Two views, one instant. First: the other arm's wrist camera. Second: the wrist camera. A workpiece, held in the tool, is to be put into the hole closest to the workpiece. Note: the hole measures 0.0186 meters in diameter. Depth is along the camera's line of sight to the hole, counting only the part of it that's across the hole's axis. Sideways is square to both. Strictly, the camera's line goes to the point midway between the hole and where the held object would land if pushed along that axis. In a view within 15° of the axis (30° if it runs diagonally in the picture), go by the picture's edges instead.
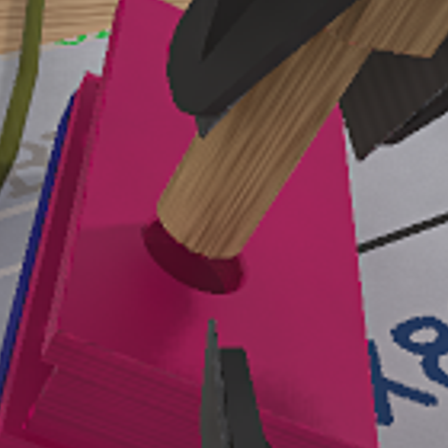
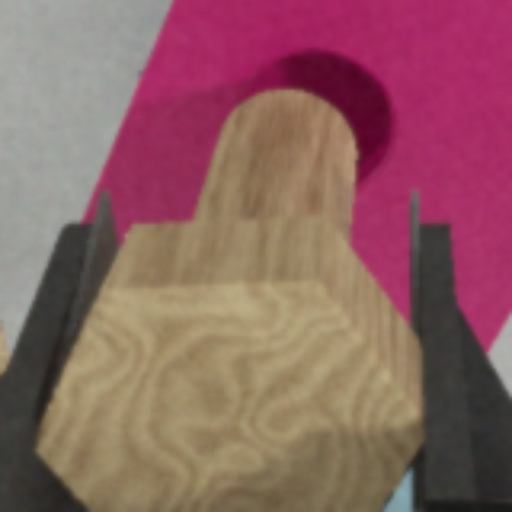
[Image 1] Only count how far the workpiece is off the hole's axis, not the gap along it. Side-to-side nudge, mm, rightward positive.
1.8 mm
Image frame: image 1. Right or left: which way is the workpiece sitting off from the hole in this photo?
left
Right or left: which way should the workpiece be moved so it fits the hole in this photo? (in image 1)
right
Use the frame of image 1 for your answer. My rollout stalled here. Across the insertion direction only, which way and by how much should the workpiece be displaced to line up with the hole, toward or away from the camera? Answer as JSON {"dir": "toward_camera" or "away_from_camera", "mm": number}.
{"dir": "away_from_camera", "mm": 2.3}
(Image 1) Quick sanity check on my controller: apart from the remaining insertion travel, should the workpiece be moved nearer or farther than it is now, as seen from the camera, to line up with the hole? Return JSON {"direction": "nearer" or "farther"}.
{"direction": "farther"}
